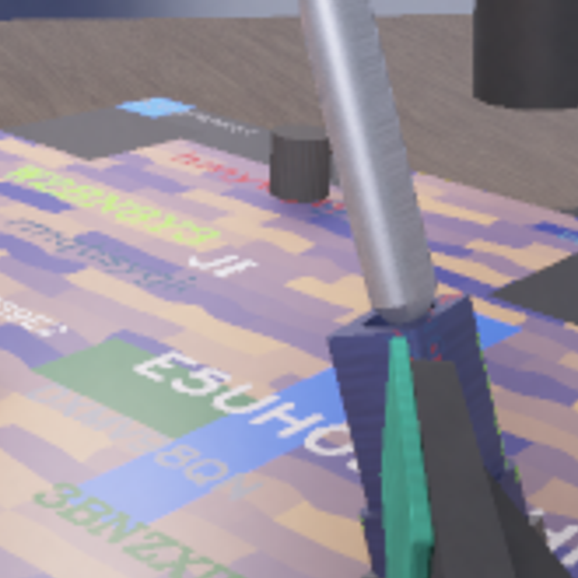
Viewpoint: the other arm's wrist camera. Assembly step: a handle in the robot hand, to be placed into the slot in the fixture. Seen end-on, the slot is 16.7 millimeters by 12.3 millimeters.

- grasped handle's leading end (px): [409, 316]
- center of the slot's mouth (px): [399, 314]
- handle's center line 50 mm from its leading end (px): [345, 51]
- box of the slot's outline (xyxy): [362, 301, 435, 327]
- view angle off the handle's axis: 76 deg
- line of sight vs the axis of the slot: 78 deg
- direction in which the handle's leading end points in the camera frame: [0.25, 0.94, 0.25]
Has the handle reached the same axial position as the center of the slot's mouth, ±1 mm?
yes
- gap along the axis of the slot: 0.5 mm
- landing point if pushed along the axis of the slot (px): [409, 318]
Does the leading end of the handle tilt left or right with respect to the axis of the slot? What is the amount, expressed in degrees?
right, 1 deg
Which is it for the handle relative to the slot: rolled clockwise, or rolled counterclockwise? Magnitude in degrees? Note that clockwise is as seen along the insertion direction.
clockwise, 7 deg
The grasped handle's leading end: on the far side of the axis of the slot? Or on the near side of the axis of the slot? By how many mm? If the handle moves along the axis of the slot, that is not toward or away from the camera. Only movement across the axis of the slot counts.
Unclear from this view: somewhere between 13.0 mm to the near side and 1.0 mm to the far side. A closer look or another angle would help.
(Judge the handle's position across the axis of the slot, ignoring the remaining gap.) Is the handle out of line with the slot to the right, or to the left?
right
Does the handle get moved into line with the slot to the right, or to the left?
left
